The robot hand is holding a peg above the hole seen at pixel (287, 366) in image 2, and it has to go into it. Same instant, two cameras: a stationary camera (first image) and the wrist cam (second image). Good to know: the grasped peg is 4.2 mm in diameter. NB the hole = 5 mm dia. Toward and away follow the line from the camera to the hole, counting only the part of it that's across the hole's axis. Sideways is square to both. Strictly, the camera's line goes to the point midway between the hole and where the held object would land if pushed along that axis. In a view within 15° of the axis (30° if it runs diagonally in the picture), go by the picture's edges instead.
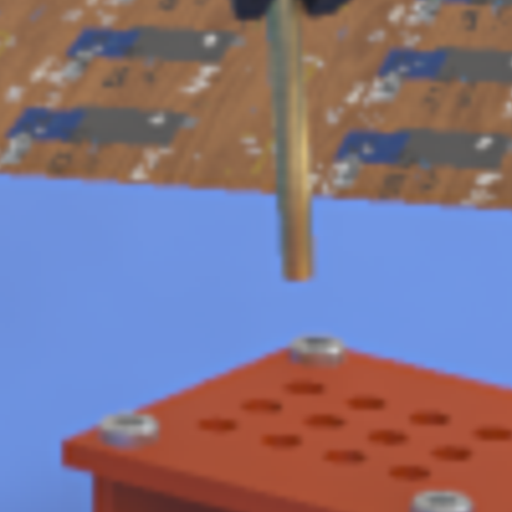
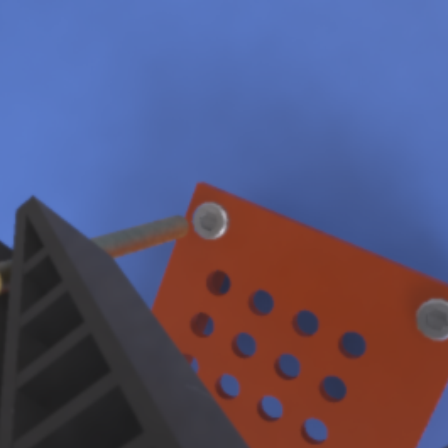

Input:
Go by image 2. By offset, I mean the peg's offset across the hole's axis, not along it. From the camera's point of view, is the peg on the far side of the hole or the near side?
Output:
The far side
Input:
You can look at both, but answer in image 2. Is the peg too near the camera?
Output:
No
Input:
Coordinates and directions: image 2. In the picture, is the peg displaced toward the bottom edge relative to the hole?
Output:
No
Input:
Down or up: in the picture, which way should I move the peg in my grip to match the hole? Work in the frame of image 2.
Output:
down
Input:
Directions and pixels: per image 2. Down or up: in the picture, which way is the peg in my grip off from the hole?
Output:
up
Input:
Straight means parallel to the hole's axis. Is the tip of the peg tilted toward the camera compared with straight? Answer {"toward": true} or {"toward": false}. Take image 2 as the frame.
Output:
{"toward": true}
